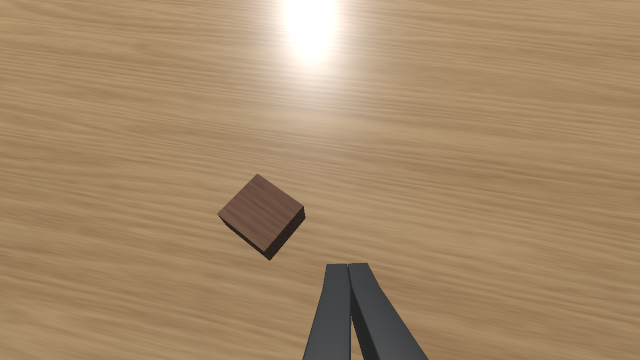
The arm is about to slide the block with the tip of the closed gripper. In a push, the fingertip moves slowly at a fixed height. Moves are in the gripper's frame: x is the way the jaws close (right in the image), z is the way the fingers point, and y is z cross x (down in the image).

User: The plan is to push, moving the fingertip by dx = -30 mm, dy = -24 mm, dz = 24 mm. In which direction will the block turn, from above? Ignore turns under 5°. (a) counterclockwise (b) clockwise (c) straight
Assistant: a

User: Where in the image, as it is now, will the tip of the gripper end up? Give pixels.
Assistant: (280, 209)

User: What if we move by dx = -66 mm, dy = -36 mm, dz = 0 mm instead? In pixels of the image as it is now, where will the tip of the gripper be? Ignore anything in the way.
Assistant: (183, 207)

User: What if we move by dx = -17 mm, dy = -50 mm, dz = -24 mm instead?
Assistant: (297, 184)

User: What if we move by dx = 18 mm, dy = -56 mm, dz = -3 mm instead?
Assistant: (393, 151)

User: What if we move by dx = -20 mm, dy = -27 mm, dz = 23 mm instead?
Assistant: (301, 203)
